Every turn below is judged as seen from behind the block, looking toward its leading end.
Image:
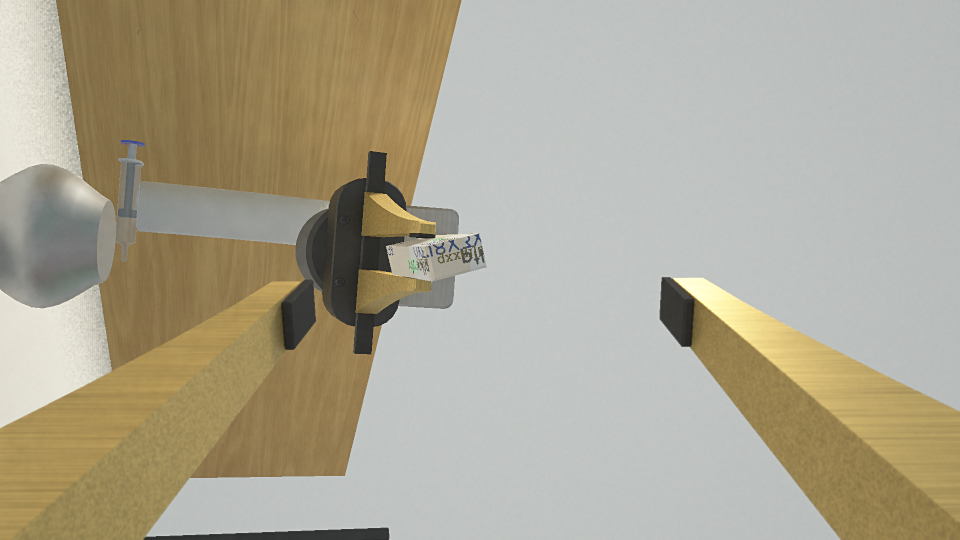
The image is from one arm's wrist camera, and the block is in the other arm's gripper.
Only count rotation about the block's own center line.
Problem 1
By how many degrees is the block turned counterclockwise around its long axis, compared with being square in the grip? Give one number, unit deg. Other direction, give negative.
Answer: -17.7
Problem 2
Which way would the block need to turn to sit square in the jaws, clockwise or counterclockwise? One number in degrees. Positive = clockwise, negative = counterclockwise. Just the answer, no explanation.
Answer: -17.7
